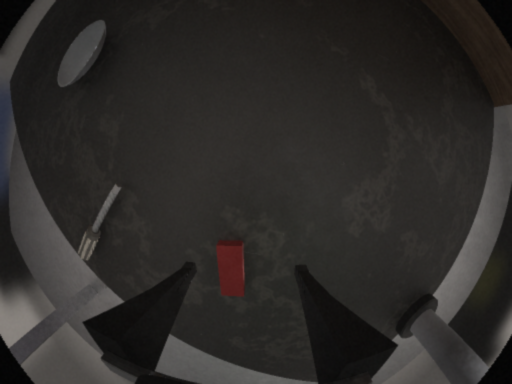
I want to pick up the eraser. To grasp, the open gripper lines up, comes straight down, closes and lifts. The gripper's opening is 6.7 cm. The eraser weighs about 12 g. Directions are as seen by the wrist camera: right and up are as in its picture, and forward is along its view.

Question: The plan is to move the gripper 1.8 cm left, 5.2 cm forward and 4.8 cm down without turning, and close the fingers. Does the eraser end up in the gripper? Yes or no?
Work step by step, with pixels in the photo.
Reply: Open fingertips: (199, 287) and (263, 291)
Their height above the table: 0.3 cm
Way in: clear.
The fingers overlap it by 0.9 cm from their tips.
Width at the pads: 2.1 cm
Once gripped, the pads press on it head-on.
Weight: about 12 g
Center of mass: (231, 269), 2.7 cm horizontally from the middle of where it's gripped
The pads can hold that.
Answer: Yes

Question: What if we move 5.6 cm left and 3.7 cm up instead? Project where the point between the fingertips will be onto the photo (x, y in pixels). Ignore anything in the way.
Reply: (163, 213)

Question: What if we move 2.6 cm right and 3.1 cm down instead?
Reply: (281, 306)
